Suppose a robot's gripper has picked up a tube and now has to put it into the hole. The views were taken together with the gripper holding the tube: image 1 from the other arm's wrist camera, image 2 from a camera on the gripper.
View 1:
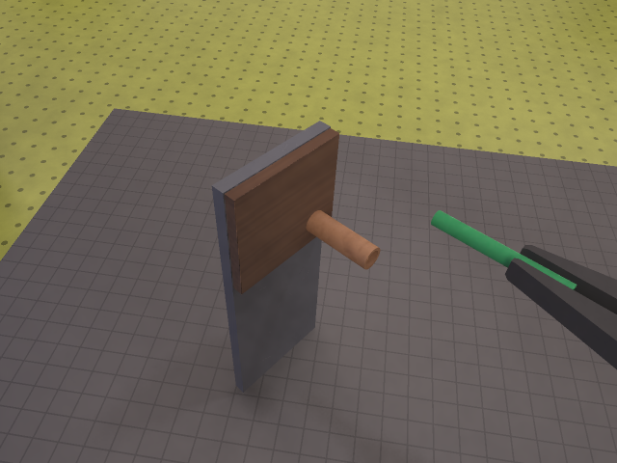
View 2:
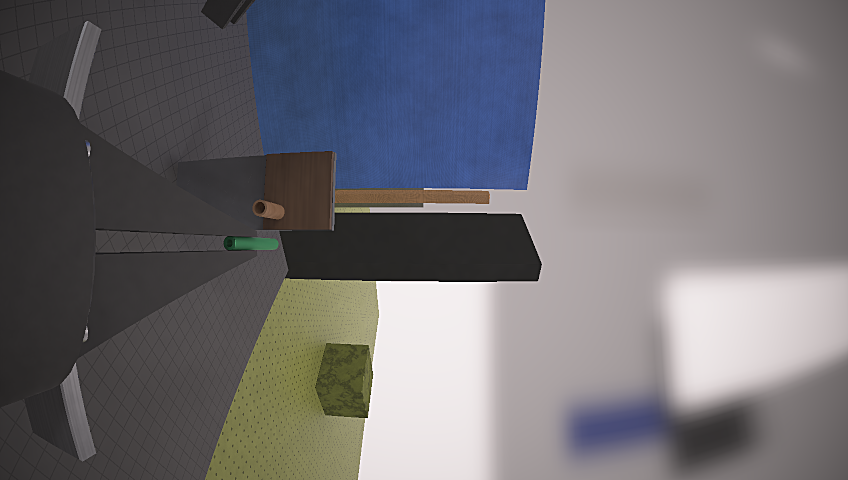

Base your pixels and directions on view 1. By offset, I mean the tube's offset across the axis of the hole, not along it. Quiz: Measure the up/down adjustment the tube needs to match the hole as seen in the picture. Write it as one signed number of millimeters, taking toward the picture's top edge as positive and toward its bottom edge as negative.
-26.2 mm
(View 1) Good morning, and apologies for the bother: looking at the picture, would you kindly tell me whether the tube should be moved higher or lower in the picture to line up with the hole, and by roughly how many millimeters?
Lower, by 26.2 mm
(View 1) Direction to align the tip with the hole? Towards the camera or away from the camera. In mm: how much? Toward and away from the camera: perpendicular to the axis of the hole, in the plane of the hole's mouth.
3.9 mm towards
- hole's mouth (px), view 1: (372, 258)
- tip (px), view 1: (435, 217)
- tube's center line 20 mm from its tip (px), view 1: (482, 243)
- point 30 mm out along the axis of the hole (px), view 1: (437, 301)
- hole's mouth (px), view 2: (259, 207)
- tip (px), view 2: (273, 244)
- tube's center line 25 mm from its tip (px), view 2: (255, 243)
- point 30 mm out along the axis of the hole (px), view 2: (236, 202)
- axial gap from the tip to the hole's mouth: 11.4 mm
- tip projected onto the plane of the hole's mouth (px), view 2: (280, 244)
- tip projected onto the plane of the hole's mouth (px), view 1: (410, 203)
